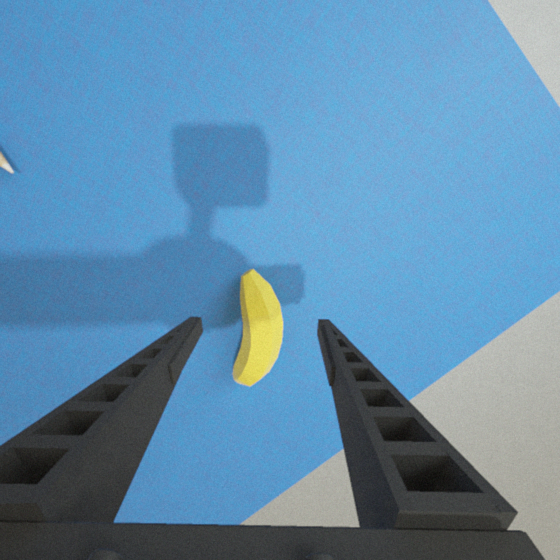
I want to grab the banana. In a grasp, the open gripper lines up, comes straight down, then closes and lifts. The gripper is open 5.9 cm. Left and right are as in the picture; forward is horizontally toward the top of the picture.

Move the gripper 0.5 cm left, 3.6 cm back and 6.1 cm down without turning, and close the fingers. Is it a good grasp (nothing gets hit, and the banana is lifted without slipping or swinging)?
Yes

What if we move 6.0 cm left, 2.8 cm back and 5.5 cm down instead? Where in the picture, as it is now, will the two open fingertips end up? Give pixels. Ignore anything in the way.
[151, 317] and [228, 318]

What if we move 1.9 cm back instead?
[206, 354] and [315, 356]

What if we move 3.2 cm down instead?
[217, 297] and [310, 299]

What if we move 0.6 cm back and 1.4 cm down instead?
[211, 320] and [313, 322]

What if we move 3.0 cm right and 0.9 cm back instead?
[261, 339] and [373, 341]

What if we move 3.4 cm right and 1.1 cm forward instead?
[268, 306] and [386, 308]

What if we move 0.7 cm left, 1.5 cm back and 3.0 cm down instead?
[207, 320] and [298, 322]

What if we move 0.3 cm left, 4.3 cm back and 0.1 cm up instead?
[205, 389] and [307, 390]
